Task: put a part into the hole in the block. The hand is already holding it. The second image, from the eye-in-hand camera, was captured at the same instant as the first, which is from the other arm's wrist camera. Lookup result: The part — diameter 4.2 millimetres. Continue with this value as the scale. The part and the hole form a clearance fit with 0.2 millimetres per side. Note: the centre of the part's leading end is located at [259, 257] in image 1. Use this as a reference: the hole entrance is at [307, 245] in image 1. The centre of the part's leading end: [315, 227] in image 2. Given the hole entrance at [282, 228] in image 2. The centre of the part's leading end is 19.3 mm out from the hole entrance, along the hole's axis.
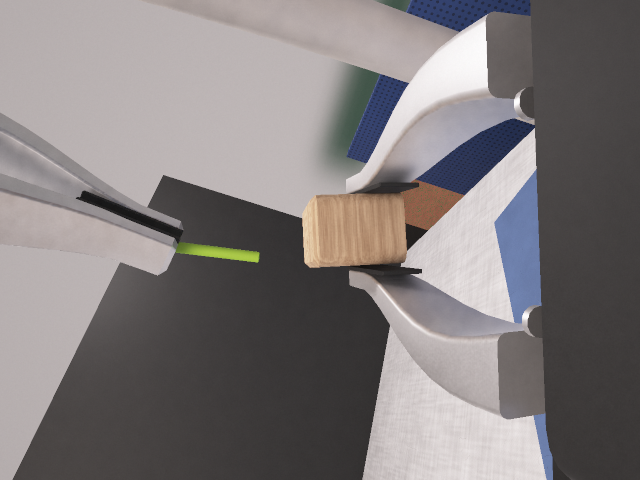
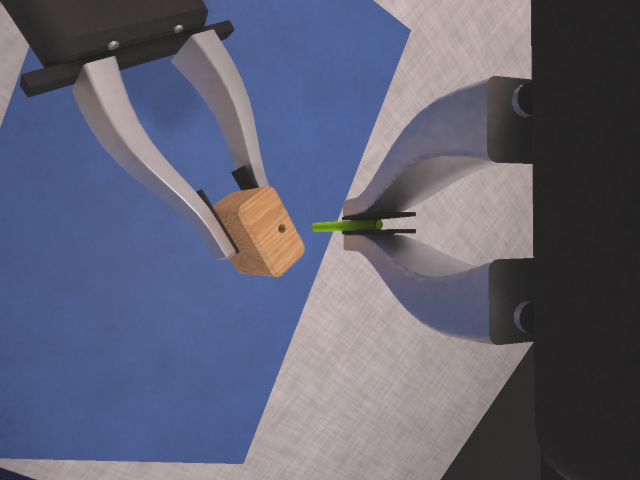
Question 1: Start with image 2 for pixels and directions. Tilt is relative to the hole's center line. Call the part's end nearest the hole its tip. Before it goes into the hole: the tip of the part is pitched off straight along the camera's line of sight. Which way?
Away from the lens
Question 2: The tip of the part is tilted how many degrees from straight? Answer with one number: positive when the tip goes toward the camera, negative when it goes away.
-11.2°
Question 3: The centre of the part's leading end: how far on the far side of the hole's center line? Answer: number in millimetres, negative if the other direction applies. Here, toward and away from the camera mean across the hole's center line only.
4.4
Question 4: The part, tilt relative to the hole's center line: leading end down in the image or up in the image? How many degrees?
0.0°
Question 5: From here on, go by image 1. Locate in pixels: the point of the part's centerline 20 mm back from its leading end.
[207, 251]
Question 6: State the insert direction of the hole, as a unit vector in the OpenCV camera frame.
[0.99, -0.04, 0.12]
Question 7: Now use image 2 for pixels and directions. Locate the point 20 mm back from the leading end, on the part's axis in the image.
[339, 226]
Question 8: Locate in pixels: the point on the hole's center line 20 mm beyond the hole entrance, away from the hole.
[309, 227]
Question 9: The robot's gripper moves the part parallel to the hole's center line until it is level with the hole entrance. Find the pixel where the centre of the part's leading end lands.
[289, 228]
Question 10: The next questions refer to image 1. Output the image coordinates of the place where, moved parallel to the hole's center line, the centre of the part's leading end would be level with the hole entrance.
[307, 255]
